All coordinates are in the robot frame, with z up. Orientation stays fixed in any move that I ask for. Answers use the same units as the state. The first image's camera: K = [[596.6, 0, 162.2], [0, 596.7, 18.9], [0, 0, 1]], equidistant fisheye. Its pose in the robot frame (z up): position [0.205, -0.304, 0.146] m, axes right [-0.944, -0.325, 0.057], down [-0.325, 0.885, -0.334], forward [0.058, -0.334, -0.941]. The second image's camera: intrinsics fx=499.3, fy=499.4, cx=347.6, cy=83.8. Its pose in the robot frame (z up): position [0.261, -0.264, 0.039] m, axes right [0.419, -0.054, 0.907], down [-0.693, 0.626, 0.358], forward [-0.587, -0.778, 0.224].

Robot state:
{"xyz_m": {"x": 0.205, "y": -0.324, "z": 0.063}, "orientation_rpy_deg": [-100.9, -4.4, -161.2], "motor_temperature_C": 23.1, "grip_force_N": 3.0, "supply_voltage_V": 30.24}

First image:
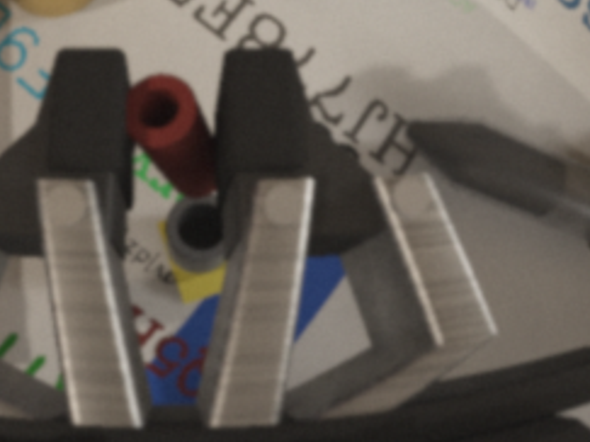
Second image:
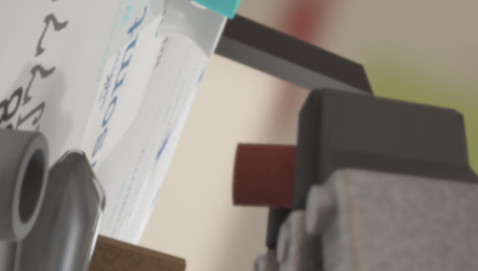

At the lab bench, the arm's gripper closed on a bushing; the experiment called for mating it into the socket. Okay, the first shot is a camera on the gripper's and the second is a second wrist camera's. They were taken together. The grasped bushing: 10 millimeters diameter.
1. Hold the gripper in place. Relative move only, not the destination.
{"x": 0.000, "y": 0.000, "z": 0.000}
